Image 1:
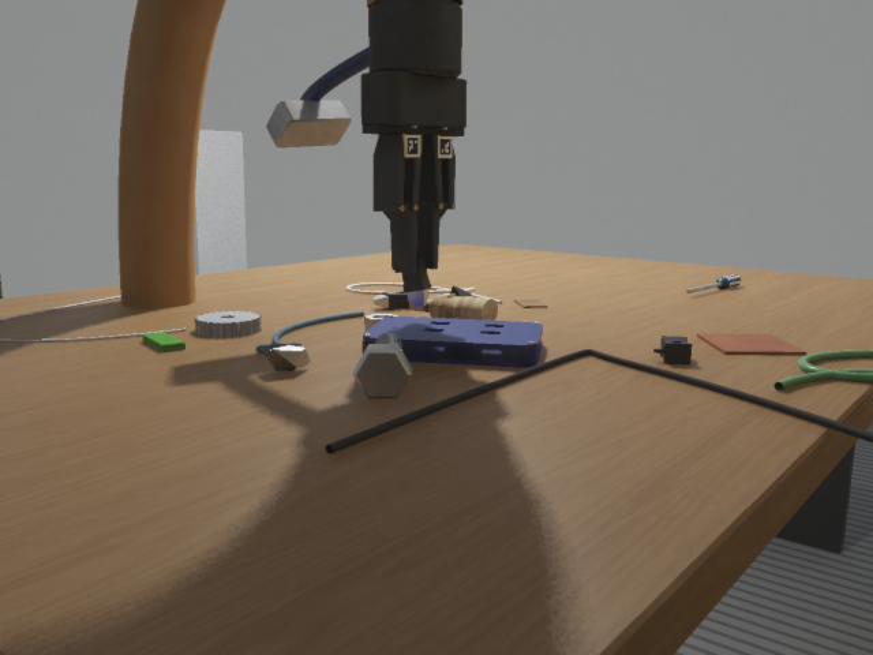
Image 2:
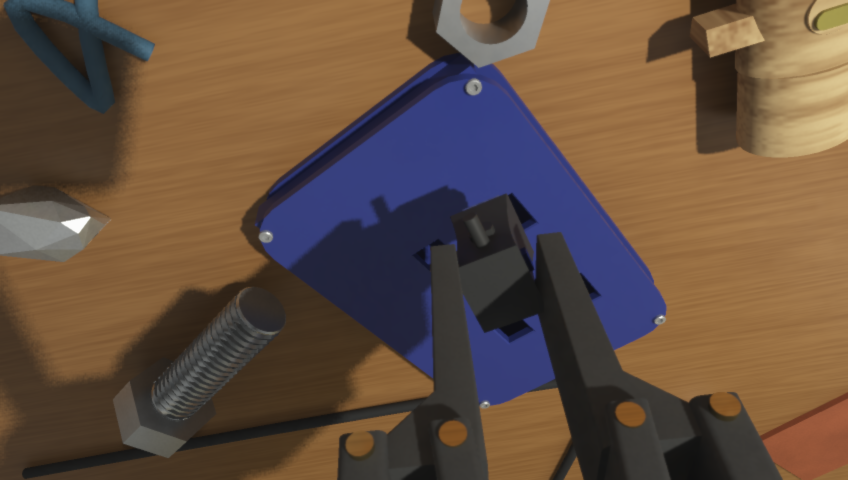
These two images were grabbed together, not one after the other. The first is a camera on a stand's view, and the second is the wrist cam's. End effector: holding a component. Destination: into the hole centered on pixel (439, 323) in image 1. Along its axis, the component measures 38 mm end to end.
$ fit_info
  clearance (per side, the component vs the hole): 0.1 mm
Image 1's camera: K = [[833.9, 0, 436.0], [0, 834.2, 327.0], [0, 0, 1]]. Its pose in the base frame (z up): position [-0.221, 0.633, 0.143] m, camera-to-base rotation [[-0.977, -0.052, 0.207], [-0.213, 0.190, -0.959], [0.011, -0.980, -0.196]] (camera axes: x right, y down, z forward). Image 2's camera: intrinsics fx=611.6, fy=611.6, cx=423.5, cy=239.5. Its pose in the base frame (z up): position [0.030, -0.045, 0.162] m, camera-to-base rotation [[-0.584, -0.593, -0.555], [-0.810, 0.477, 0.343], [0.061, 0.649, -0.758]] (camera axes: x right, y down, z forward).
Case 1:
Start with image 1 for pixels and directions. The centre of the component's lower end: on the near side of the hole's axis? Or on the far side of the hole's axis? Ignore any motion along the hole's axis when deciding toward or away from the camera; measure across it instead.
Far side
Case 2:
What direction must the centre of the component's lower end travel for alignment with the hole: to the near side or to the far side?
Near side
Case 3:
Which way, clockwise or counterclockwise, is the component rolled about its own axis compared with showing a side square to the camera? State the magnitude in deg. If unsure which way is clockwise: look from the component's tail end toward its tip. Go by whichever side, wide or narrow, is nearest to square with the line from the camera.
Can't tell exactly from this view: somewhere between 46.0° clockwise and 10.0° clockwise. I'd look again from closer, or from another side.
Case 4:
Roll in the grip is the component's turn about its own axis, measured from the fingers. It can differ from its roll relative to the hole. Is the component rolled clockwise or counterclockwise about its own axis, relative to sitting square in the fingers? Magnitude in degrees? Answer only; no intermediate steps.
Counterclockwise, 19.8°
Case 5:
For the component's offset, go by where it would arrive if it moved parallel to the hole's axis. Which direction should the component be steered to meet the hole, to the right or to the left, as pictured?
It should be steered to the right.
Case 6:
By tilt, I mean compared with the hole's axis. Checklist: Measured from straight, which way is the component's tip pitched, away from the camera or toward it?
The tip is pitched 4.2° toward the camera.
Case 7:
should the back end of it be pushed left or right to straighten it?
right
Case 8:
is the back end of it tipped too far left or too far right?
left
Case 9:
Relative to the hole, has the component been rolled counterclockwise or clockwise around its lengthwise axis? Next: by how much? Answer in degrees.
Clockwise, 12.0°
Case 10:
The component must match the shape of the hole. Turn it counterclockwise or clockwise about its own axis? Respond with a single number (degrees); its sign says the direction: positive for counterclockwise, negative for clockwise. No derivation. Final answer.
12.0
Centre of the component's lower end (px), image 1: (420, 306)
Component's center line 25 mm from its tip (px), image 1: (414, 275)
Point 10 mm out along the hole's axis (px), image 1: (440, 310)
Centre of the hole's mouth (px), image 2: (510, 217)
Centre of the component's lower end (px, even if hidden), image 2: (489, 211)
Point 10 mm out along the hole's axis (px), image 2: (515, 238)
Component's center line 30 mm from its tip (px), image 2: (497, 270)
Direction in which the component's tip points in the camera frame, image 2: [0.03, -0.50, 0.86]
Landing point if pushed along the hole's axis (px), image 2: (483, 184)
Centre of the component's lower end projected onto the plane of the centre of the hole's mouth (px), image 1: (420, 322)
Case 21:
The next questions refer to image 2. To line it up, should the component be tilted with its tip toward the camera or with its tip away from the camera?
Tilt it 11.4° with its tip toward the camera.
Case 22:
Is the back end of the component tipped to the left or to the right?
left
